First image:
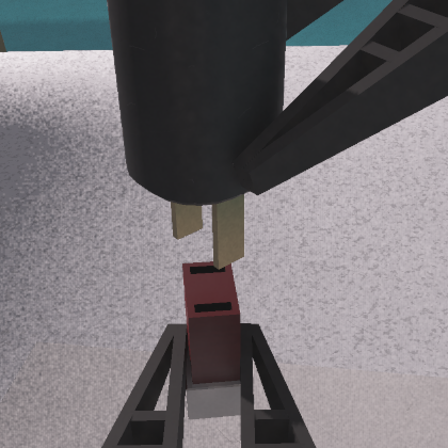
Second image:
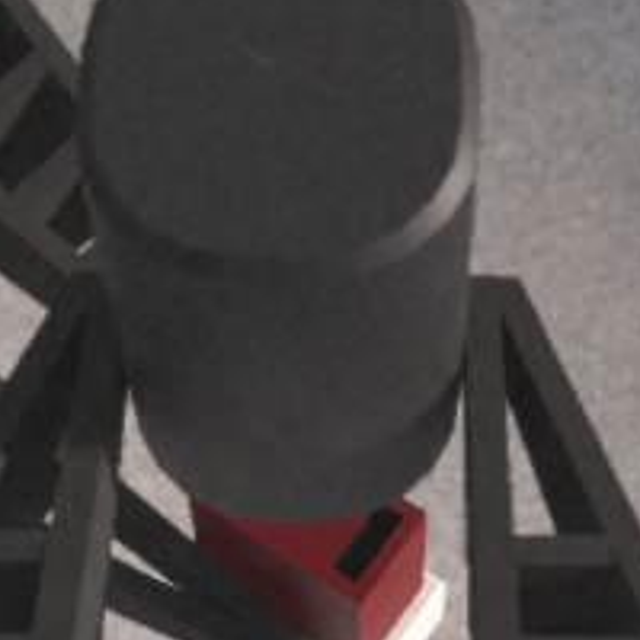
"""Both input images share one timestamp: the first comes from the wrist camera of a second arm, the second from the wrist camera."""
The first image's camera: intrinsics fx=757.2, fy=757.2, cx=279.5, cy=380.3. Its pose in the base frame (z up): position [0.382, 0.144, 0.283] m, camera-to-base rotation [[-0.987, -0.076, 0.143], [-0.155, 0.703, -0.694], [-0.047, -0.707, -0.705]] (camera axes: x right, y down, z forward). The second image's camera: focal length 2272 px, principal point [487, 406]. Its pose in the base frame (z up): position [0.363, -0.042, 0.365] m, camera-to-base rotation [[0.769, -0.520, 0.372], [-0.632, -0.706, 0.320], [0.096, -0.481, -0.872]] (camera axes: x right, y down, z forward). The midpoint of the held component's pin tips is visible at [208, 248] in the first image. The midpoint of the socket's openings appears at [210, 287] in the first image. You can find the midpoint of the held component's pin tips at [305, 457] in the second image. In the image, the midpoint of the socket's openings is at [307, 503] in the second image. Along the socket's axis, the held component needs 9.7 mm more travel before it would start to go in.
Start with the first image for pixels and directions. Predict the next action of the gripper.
Twist the held component 34 degrees clockwise, as seen from its tail end. Then guide it straight in.
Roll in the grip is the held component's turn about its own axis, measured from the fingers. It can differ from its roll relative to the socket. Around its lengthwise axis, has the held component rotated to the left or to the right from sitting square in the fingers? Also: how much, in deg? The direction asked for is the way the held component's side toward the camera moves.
0 degrees
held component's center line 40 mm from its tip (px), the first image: [199, 38]
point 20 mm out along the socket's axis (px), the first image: [206, 201]
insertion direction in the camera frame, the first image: [-0.03, 0.71, 0.70]
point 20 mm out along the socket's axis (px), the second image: [301, 405]
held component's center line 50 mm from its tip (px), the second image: [282, 134]
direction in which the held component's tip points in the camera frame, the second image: [-0.04, 0.43, 0.90]
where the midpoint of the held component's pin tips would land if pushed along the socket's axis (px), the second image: [308, 502]
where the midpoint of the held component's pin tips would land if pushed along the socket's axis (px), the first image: [209, 287]
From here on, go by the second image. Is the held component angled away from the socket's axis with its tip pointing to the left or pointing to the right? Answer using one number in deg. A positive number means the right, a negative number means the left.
0
